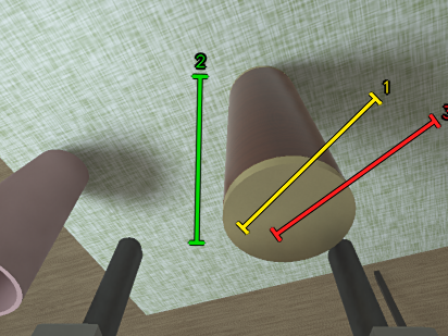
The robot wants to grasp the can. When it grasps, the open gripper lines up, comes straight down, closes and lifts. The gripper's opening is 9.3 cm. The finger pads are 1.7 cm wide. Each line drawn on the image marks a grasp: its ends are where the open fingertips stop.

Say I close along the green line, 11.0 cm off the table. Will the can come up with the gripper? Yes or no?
No
